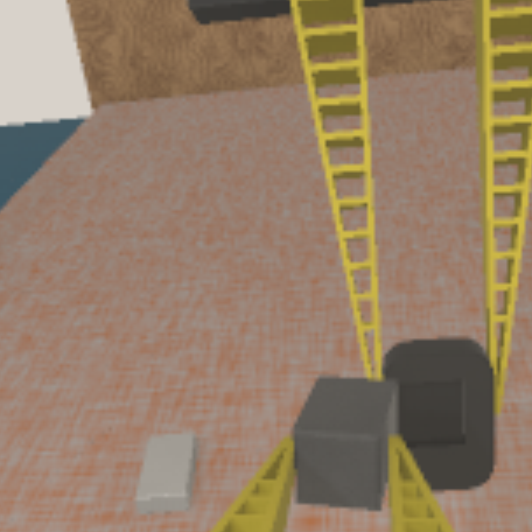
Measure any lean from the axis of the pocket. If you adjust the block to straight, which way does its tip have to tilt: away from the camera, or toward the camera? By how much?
Away from the camera, 6 degrees
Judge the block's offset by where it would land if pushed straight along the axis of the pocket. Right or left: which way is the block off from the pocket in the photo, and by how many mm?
Left, 20 mm
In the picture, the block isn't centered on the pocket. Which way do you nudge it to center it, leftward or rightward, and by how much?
Rightward, 20 mm
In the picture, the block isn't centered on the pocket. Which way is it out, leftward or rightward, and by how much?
Leftward, 20 mm
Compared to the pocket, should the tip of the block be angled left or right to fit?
Left.
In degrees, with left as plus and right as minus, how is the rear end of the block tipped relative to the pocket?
+9°
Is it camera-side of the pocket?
Yes.
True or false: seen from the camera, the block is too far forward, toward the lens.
True
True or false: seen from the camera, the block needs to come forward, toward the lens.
False
